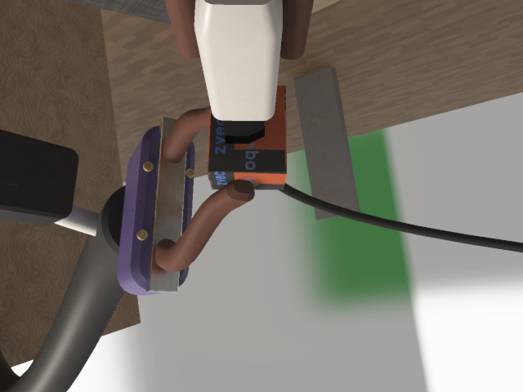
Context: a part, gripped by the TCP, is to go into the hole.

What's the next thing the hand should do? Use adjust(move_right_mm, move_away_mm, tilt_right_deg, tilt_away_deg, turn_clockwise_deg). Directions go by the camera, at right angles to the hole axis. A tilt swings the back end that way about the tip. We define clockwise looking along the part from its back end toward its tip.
adjust(0.0, 0.0, 0, 0, 0)

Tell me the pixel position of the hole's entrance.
(245, 118)

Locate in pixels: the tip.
(244, 111)

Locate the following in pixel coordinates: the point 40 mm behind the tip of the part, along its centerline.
(240, 13)

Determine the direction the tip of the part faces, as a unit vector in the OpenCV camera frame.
[-0.01, 0.28, 0.96]

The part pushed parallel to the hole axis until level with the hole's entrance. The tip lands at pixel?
(245, 118)
